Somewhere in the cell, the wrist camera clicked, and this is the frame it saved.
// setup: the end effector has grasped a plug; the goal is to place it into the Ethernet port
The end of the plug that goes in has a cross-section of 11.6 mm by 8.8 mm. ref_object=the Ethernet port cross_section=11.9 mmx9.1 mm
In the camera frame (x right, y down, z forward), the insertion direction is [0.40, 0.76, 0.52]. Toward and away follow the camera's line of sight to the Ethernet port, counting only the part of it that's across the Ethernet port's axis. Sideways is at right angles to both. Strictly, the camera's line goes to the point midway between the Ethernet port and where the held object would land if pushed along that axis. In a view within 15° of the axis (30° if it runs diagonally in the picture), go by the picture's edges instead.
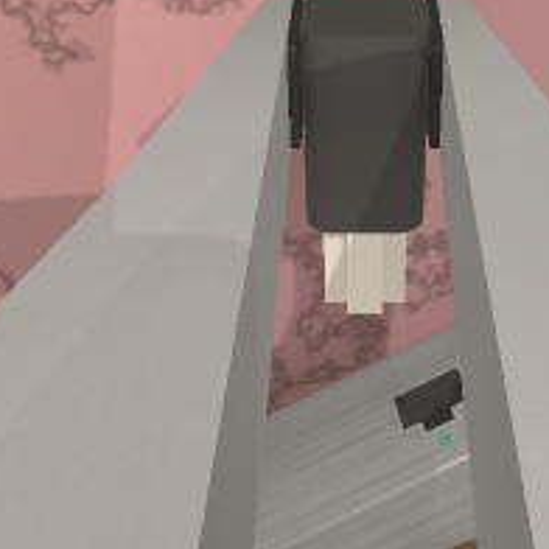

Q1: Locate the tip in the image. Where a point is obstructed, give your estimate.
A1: [364, 288]
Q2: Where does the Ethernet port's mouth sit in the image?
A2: [430, 398]
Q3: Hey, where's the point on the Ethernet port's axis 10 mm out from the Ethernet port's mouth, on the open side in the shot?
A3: [408, 361]
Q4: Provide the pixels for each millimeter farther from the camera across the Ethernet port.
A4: 4.8
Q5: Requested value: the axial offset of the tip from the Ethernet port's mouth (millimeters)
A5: 28.9
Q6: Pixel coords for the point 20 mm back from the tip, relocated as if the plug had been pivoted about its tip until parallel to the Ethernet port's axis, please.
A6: [308, 197]
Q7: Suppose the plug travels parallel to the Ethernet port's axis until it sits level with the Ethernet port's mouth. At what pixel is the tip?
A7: [434, 401]
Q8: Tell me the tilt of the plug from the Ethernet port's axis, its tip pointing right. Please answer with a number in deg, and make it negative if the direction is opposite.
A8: -24
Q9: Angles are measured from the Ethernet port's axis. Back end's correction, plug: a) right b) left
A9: b
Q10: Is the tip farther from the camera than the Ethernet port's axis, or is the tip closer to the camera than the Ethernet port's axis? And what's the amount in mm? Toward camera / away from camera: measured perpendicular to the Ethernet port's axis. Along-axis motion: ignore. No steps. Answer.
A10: 0.9 mm closer
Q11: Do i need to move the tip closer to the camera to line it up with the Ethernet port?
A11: No
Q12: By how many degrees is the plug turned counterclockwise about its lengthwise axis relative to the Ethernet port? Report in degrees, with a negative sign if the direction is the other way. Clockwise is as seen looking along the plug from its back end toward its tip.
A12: -12
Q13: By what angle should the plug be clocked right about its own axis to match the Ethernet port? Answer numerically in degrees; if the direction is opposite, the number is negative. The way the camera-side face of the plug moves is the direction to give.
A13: 12
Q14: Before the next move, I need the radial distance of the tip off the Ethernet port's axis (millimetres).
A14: 1.0
